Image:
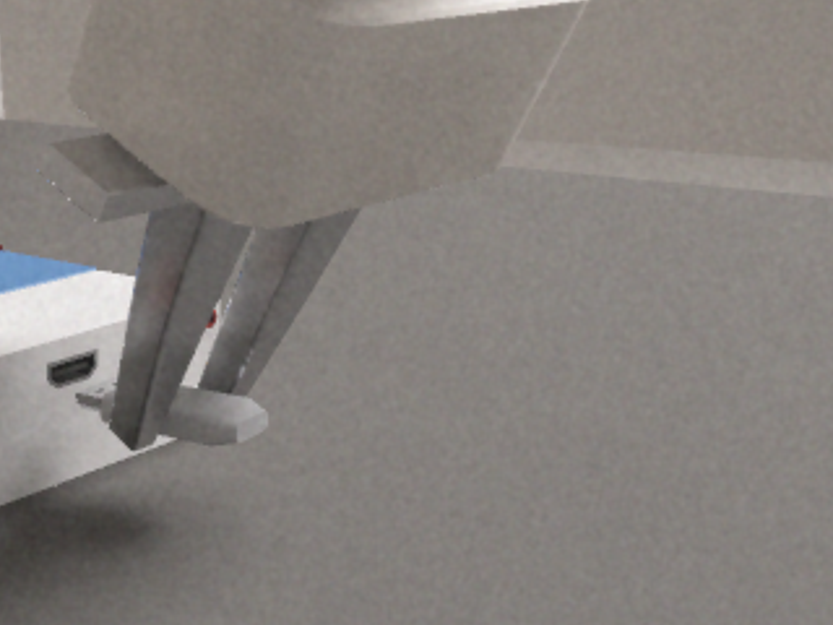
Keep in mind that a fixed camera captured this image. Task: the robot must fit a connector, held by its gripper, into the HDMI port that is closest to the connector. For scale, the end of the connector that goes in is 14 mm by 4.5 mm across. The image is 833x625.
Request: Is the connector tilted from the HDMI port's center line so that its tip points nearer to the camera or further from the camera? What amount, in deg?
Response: nearer, 6.5 degrees
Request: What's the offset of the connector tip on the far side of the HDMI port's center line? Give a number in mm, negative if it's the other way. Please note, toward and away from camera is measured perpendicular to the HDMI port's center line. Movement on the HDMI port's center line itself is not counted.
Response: -0.4
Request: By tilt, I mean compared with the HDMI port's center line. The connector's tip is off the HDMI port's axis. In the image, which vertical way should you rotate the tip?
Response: Up
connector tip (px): [94, 393]
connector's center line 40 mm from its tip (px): [234, 422]
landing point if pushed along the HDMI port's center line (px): [67, 386]
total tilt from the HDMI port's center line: 7.1 degrees
